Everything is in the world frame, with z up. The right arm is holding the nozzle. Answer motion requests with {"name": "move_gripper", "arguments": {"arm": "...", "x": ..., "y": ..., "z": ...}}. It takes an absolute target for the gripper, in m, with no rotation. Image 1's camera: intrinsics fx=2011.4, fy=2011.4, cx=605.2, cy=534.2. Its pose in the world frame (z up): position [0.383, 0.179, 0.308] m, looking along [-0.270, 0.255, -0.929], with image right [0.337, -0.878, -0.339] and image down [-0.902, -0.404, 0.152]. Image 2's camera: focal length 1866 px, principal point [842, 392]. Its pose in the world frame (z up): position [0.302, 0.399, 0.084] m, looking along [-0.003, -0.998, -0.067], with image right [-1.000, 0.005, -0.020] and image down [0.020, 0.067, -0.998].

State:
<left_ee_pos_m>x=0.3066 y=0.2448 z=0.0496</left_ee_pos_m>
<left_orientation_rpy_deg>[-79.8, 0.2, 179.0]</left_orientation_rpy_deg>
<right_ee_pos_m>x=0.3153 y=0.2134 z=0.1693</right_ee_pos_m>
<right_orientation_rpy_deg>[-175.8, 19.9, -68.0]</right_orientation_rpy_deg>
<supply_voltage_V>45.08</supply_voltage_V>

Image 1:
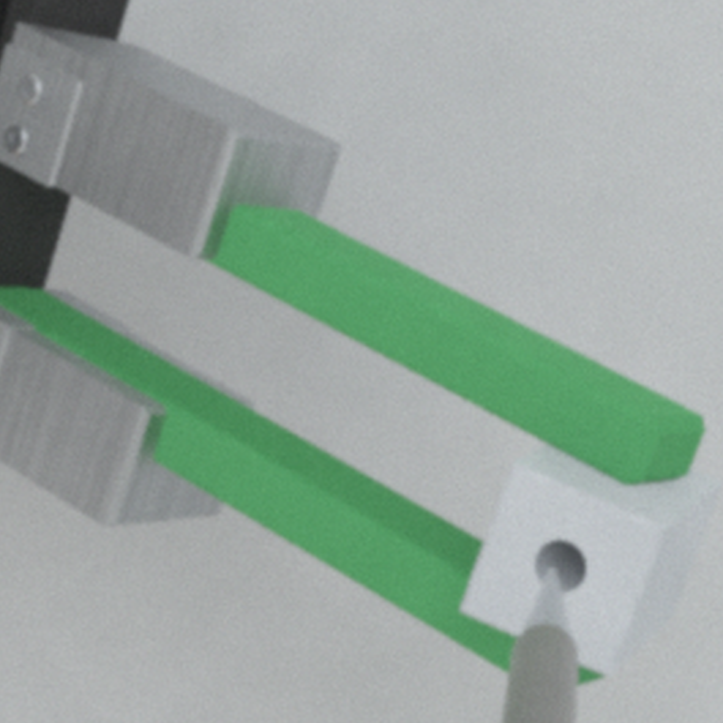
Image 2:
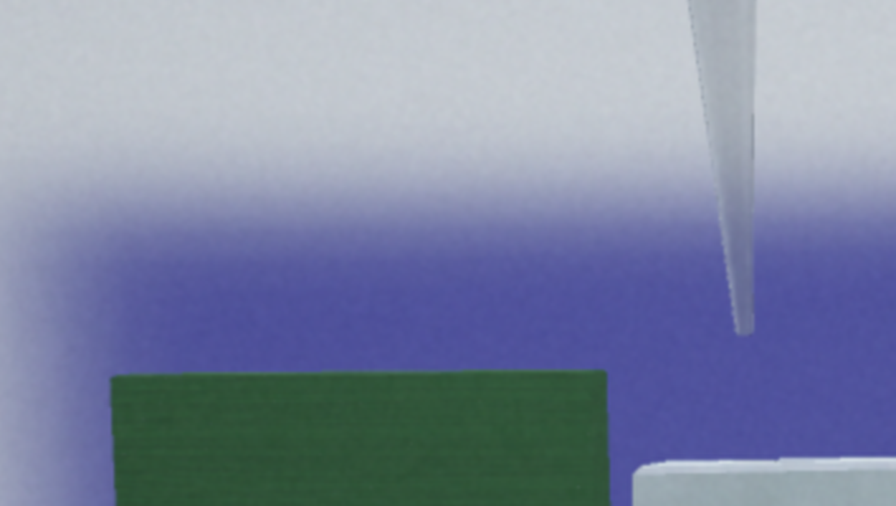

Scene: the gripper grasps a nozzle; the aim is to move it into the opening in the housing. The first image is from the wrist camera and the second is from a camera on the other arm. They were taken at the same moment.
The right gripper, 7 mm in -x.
{"name": "move_gripper", "arguments": {"arm": "right", "x": 0.3083, "y": 0.2134, "z": 0.1693}}

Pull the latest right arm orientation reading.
[-175.8, 19.9, -68.0]
